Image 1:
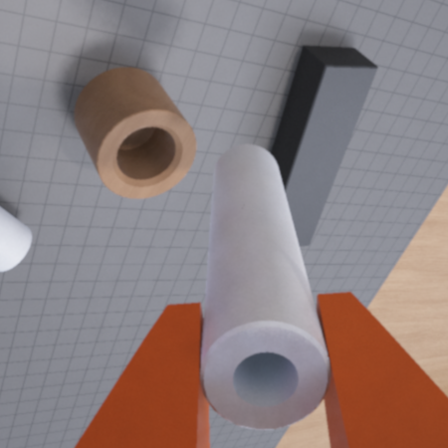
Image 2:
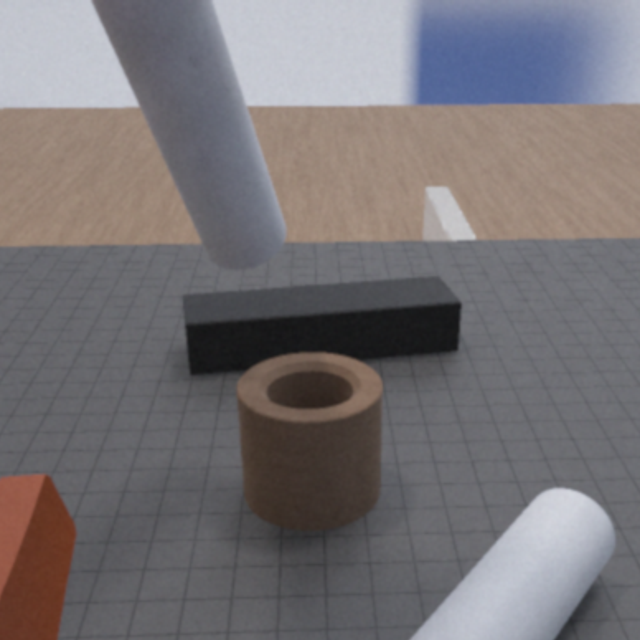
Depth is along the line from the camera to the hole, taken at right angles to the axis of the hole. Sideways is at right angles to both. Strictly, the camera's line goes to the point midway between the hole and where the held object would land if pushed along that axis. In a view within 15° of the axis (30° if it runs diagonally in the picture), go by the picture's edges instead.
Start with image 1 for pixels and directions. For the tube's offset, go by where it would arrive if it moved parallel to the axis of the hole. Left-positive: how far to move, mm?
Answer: 25 mm
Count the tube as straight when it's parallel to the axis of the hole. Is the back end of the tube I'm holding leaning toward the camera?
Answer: Yes.
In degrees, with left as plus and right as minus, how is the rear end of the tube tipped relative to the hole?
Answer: +11.2°
